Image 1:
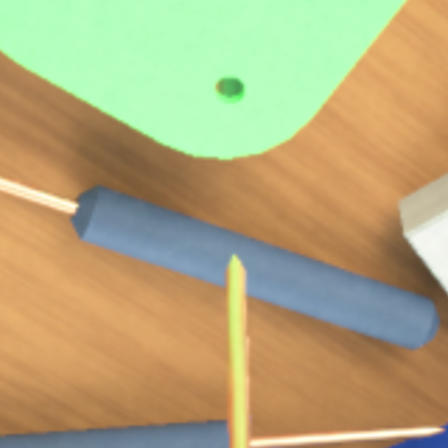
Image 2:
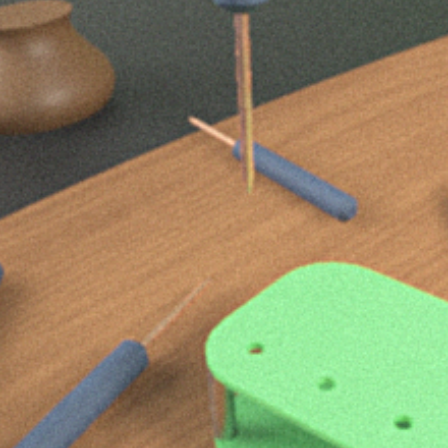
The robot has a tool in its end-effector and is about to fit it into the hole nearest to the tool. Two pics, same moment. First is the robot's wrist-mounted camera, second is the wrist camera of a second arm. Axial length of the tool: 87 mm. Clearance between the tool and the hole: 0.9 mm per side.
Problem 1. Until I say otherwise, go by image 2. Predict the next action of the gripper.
It's lined up and straight, so push it straight in.
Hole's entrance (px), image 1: (229, 90)
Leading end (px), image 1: (234, 255)
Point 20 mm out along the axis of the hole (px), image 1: (232, 182)
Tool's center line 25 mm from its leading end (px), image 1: (239, 421)
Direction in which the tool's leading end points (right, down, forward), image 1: [-0.04, -0.63, 0.78]
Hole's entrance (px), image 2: (255, 348)
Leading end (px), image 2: (248, 193)
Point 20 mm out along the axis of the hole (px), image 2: (251, 259)
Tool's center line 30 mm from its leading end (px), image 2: (241, 18)
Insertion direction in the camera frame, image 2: [-0.01, 0.78, 0.62]
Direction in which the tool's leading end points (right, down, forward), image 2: [0.00, 0.78, 0.62]
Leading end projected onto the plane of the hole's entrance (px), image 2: (254, 348)
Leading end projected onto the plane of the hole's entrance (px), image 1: (230, 91)
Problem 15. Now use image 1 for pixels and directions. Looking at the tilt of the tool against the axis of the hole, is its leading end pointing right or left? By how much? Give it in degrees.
0 degrees
